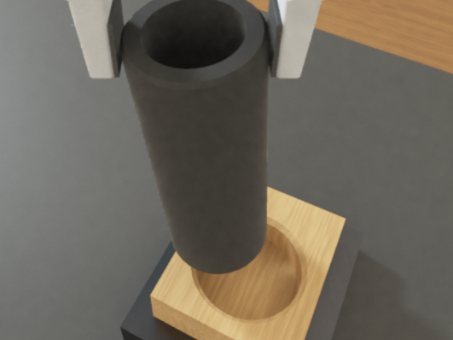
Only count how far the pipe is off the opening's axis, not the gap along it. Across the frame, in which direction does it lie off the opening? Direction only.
left
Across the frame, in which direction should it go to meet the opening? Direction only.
right
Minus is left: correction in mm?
13.6 mm
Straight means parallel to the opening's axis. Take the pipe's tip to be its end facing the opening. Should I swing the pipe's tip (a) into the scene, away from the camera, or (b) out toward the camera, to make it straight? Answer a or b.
b
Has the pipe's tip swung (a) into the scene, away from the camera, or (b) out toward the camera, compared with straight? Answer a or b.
a
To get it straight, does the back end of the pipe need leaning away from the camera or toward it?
Away from the camera
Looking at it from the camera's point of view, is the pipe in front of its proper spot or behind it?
behind
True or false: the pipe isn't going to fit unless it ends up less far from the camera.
True
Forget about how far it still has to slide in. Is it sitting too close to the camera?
No
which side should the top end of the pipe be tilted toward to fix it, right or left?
right
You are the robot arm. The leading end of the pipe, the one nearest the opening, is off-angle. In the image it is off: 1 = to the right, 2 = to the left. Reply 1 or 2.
1
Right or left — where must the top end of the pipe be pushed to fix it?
It must be pushed to the right.
